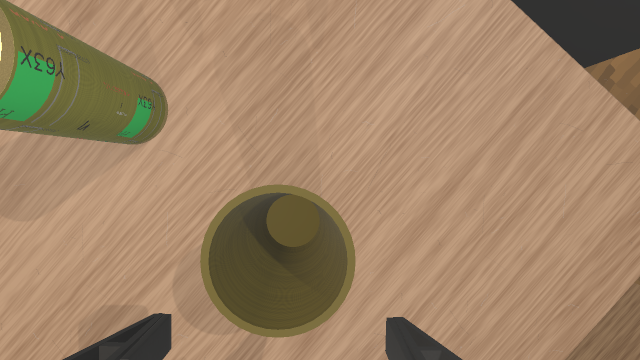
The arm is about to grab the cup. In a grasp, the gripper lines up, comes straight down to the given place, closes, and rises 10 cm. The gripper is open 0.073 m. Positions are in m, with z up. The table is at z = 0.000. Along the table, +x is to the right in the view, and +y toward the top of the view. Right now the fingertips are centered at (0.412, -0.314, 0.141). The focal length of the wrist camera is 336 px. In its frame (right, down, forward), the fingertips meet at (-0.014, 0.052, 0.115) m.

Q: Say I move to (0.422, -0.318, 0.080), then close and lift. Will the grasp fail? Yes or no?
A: Yes
